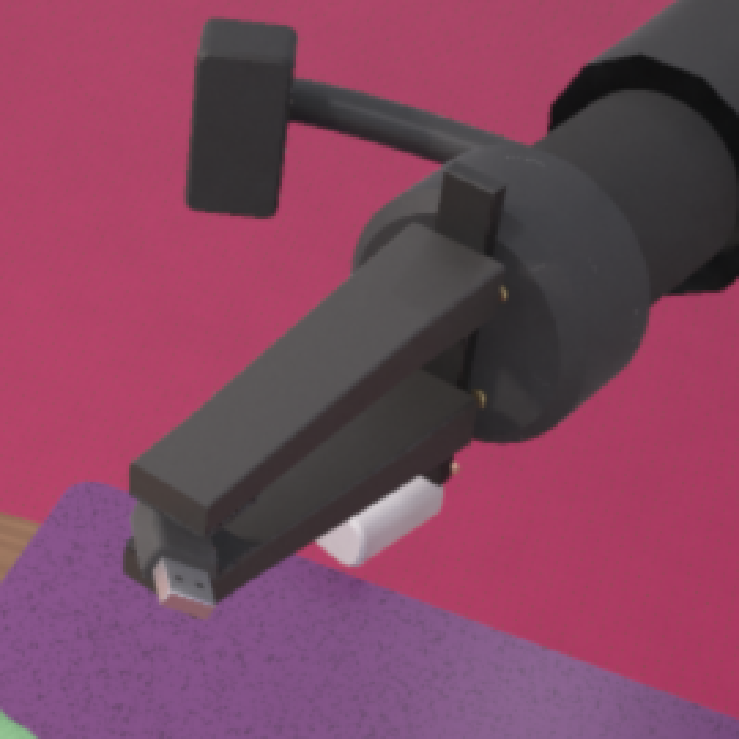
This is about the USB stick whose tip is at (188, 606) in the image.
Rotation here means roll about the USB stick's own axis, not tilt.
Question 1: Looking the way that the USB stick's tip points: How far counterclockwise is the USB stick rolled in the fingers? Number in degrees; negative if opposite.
26

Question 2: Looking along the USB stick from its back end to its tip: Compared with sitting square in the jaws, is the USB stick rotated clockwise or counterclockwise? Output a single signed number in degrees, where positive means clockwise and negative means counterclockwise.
-26

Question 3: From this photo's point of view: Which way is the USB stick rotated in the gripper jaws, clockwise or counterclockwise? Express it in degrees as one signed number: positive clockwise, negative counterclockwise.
26

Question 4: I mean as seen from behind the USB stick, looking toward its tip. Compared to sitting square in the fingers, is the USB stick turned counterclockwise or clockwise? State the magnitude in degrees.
Counterclockwise, 26 degrees
